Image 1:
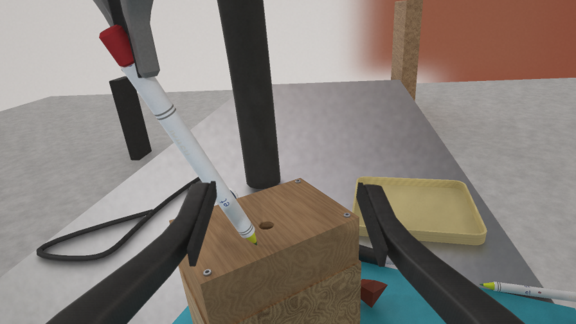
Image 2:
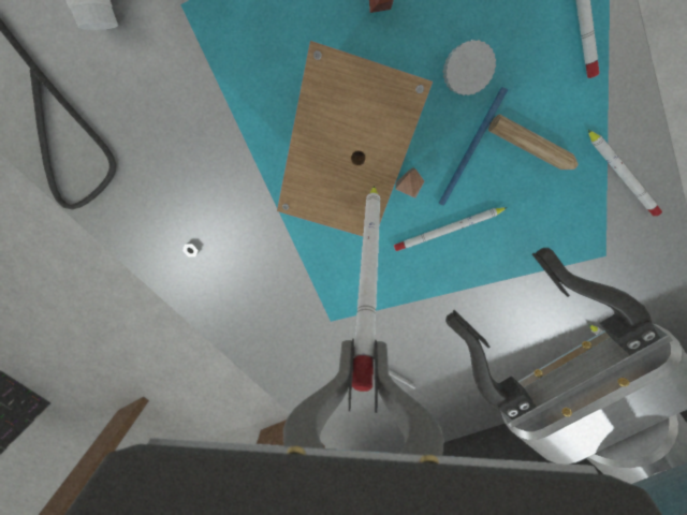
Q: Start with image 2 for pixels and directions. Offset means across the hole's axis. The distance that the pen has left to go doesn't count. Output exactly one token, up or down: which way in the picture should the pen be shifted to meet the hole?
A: up
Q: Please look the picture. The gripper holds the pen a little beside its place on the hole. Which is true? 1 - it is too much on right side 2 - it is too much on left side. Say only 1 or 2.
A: 1
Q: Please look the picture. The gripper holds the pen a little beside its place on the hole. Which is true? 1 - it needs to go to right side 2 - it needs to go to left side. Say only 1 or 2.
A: 2
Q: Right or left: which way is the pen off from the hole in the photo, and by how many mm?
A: Right, 10.7 mm
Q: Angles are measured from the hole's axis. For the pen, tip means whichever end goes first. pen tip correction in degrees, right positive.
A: -2
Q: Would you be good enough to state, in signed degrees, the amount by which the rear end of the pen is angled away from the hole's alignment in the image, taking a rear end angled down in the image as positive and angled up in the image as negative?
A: +22°
